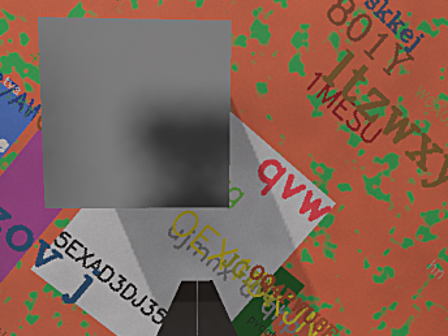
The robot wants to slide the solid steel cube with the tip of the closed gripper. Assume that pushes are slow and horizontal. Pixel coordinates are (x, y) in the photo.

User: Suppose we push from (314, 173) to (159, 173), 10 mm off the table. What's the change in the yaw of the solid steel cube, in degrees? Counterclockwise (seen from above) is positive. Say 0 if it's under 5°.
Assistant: -37
